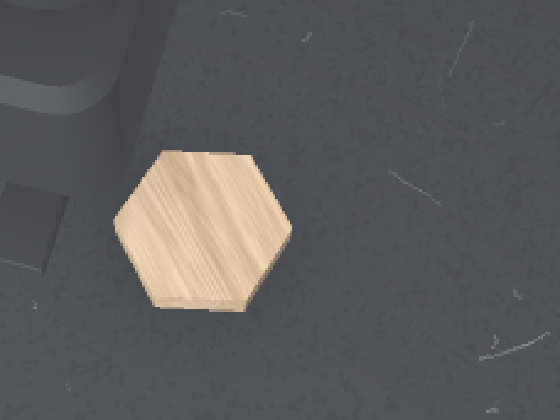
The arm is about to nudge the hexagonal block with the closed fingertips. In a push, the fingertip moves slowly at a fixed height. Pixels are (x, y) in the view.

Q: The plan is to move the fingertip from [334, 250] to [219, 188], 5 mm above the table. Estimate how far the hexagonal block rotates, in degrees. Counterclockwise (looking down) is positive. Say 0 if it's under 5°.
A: 32
